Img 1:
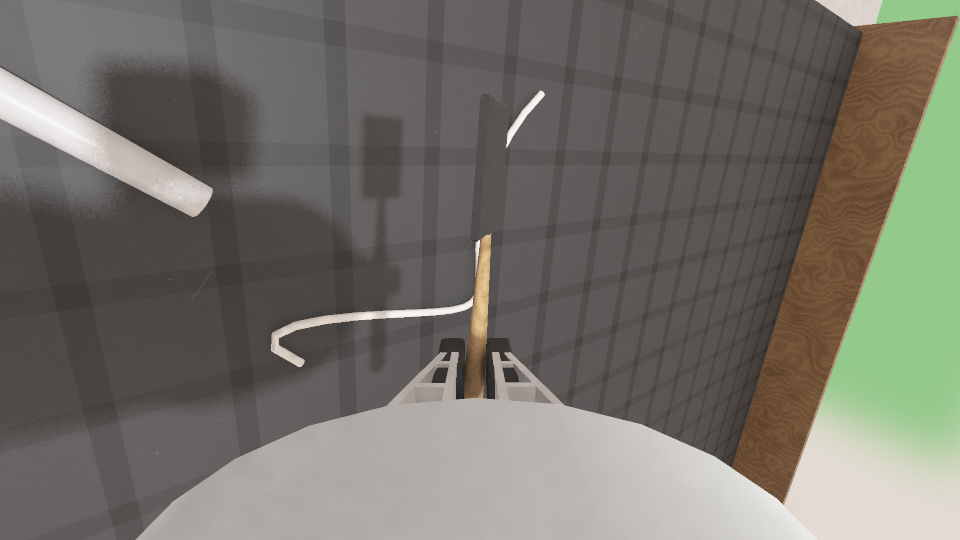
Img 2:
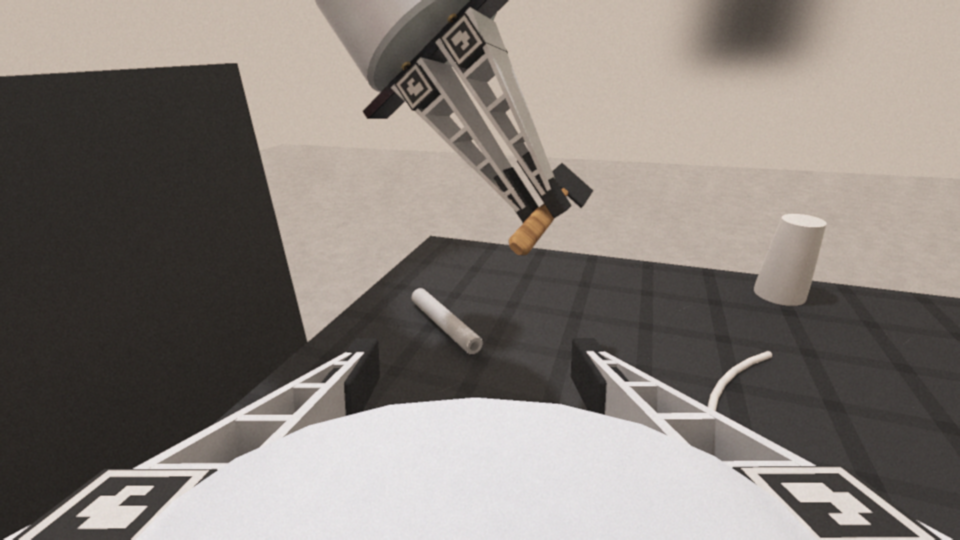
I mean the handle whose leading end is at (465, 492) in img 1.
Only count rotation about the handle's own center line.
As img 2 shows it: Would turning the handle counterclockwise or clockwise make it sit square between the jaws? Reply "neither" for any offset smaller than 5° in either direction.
Clockwise
